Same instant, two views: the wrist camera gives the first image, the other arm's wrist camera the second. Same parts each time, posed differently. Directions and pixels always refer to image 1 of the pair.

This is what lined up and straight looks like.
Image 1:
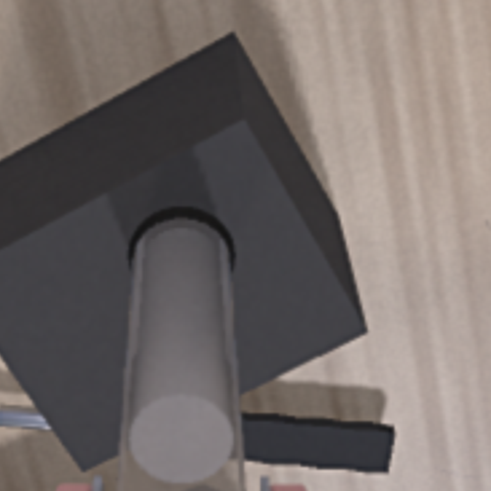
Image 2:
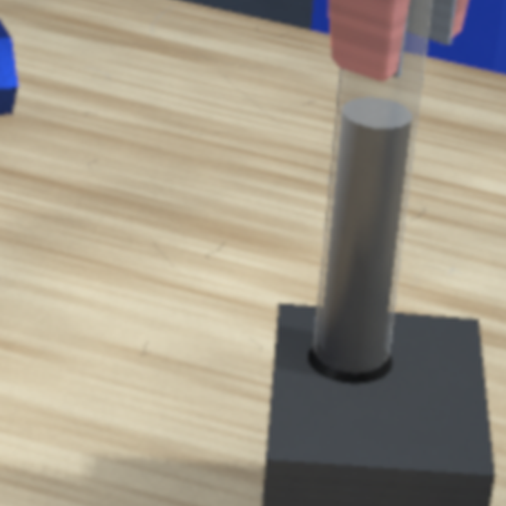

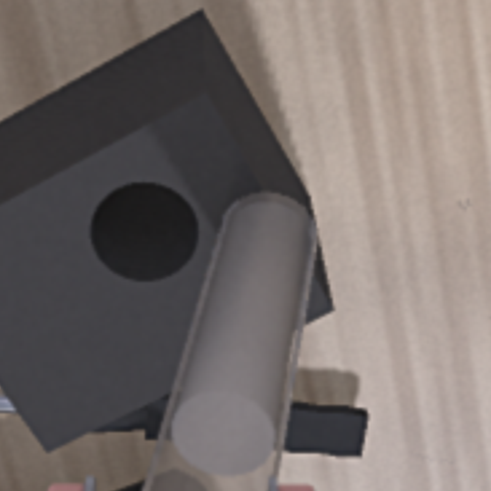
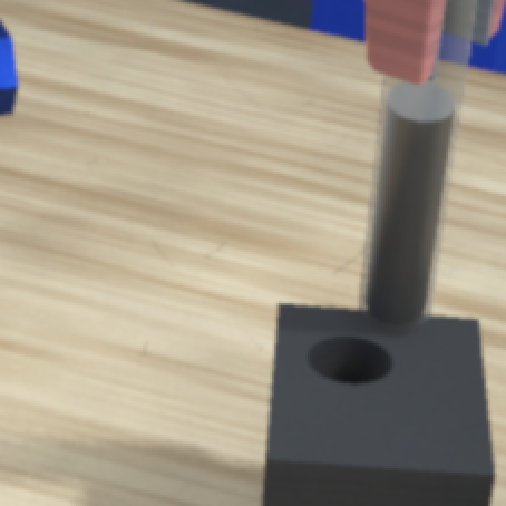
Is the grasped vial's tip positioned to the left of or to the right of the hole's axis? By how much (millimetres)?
15.1 mm right

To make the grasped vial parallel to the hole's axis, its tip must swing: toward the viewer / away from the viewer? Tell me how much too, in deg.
4 degrees away

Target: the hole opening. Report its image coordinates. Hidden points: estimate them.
(144, 232)

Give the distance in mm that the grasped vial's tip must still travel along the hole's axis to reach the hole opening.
1.4 mm

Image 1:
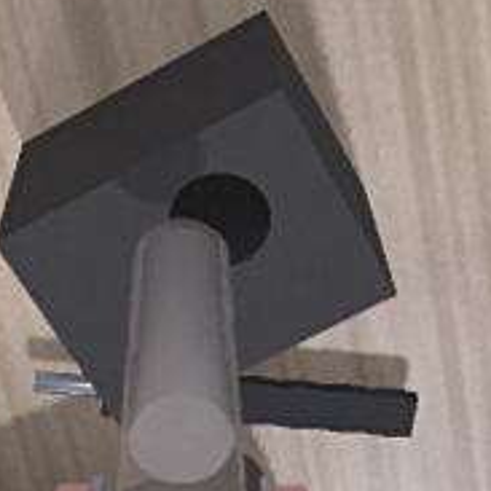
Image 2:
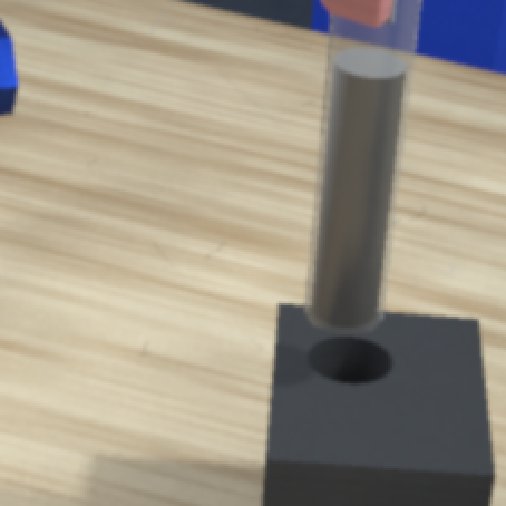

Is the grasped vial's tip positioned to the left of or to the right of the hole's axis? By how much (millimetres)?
5.0 mm left

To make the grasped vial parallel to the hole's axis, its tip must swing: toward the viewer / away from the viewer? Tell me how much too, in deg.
0 degrees

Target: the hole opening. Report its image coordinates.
(219, 220)

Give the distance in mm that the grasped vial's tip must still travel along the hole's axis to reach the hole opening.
10.7 mm
